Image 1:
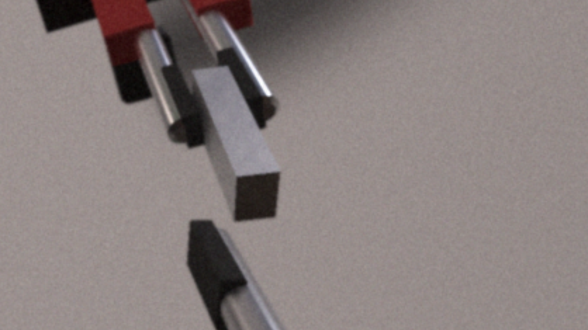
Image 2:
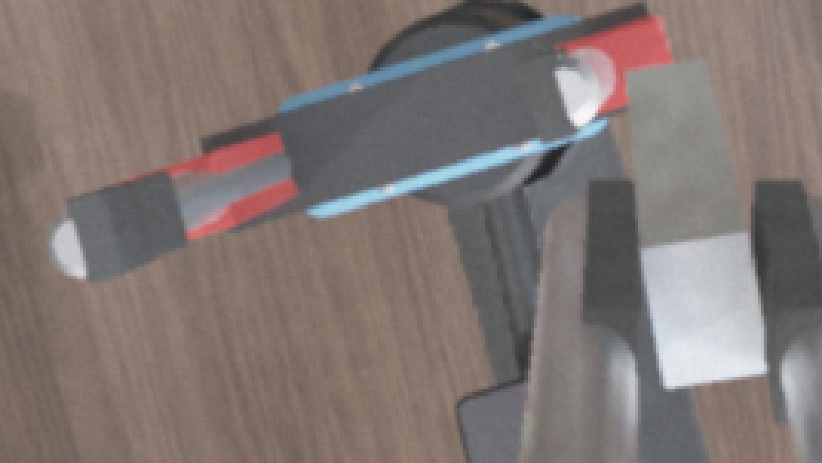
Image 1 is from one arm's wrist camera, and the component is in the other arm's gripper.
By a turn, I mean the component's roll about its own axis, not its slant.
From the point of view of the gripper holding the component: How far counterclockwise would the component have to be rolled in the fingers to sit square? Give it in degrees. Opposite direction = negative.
-10
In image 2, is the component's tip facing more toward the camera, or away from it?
away
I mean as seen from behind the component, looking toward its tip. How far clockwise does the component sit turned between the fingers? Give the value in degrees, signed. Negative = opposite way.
-10
